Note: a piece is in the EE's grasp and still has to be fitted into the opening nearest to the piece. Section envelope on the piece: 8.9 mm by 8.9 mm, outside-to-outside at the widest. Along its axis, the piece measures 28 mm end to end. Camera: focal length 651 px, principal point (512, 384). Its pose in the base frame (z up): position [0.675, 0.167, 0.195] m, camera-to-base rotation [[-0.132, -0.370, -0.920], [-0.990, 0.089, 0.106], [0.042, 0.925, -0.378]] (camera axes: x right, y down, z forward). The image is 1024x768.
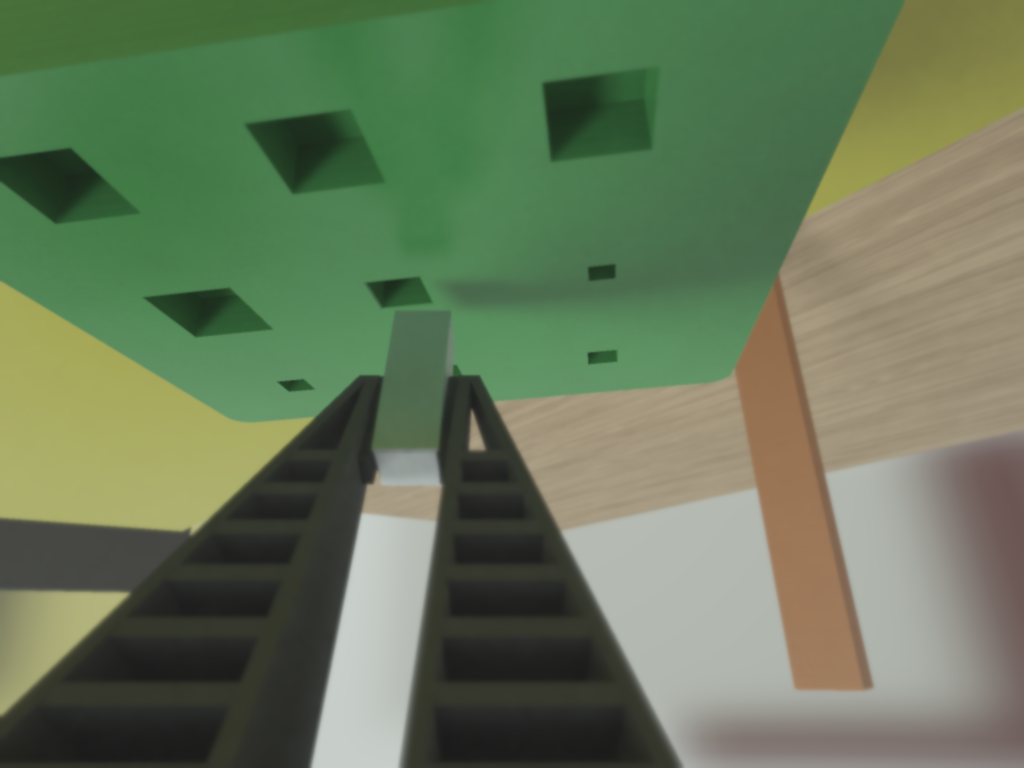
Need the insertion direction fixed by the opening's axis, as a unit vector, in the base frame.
[0.00, 0.00, -1.00]
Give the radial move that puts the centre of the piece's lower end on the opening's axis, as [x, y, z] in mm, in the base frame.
[-1.3, 4.9, 0.0]
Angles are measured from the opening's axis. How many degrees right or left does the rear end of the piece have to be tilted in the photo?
5° right.
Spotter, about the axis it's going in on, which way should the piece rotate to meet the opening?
Counterclockwise
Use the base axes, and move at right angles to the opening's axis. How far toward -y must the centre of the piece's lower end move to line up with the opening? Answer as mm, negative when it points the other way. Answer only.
-4.9
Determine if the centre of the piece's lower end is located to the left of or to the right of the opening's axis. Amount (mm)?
4.4 mm right
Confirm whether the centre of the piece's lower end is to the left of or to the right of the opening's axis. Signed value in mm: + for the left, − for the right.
-4.4
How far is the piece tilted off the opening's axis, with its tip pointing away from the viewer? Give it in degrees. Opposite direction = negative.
18
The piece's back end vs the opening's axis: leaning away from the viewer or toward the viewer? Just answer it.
toward
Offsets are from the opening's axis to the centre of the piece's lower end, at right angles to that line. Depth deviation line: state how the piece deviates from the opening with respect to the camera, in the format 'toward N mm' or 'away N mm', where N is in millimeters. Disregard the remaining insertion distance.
toward 2.6 mm
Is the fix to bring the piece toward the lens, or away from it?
Away from the lens, 2.6 mm.
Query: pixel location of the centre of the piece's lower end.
(425, 329)
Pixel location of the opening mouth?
(400, 294)
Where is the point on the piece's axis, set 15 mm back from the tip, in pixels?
(417, 399)
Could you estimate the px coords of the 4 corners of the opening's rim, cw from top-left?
(365, 283), (419, 277), (432, 304), (383, 309)
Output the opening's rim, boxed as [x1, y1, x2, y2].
[365, 277, 432, 309]
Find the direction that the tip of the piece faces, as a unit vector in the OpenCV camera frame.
[0.00, -0.76, 0.65]
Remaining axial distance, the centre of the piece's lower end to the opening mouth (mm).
7.9 mm
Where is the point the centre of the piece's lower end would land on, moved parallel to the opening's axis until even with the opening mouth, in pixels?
(426, 287)
